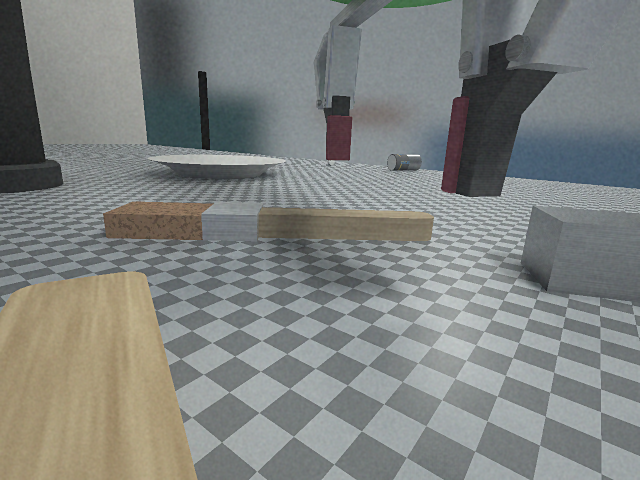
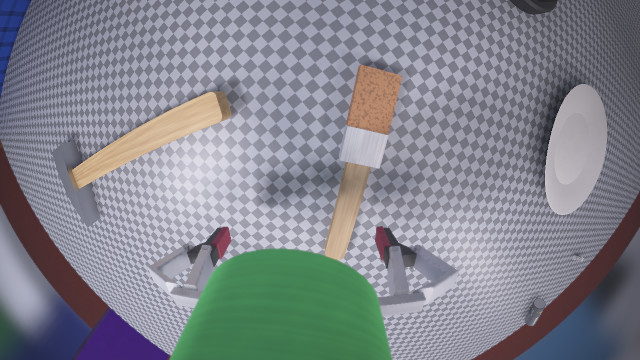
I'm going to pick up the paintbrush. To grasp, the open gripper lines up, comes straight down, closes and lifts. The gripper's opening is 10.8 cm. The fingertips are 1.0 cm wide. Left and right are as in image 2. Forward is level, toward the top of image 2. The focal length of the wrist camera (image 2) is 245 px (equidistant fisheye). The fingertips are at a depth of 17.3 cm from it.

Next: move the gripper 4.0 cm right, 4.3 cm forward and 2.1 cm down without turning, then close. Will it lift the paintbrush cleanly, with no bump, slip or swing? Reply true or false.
false

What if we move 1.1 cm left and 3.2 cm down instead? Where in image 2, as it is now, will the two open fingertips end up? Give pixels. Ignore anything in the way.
[230, 213] and [355, 213]

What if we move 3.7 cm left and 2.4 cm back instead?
[196, 254] and [324, 259]
